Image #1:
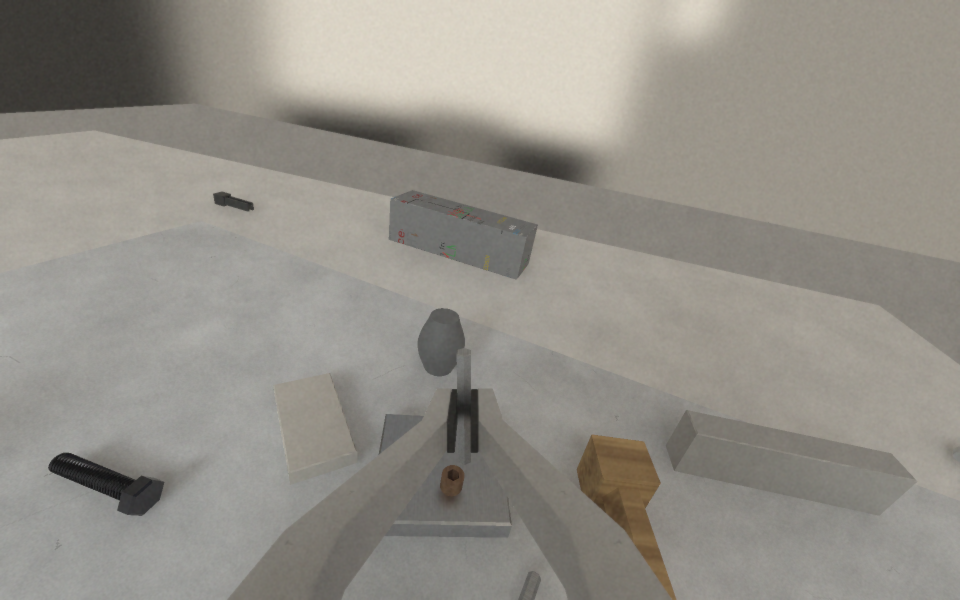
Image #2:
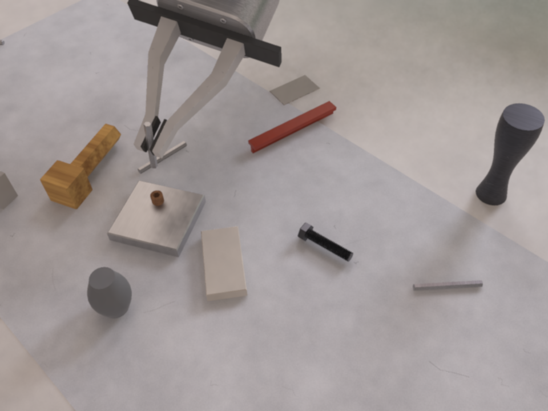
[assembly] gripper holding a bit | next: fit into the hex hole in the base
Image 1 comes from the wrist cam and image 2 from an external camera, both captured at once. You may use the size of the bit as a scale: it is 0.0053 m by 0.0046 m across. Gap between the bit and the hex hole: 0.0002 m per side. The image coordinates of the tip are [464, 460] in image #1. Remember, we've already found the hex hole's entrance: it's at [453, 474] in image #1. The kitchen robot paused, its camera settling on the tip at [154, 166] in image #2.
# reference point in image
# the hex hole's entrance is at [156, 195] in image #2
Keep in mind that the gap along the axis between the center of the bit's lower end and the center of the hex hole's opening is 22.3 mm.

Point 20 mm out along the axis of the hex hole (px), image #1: [459, 442]
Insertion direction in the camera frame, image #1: [-0.15, 0.85, 0.50]
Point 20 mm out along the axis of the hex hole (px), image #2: [151, 177]
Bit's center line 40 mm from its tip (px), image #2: [148, 131]
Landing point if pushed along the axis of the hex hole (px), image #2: [159, 185]
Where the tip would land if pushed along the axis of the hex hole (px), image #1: [457, 496]

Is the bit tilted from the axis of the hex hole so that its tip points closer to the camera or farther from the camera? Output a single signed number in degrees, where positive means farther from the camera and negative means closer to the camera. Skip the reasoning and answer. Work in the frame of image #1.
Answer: -3

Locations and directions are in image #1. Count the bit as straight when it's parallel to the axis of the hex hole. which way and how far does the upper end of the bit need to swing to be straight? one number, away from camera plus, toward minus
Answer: -3°

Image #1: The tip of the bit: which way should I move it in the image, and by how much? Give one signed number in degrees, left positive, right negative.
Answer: 8°

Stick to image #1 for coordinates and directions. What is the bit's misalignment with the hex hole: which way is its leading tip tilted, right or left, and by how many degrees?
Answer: Right, 8 degrees

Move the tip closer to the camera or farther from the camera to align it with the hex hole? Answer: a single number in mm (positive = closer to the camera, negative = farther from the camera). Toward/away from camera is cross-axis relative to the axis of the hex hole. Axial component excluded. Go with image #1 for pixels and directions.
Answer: -9.1

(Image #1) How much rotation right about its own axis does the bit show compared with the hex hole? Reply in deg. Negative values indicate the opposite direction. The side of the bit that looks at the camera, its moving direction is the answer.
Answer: -4

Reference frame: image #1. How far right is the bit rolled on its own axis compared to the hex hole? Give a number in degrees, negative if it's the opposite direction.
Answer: -4
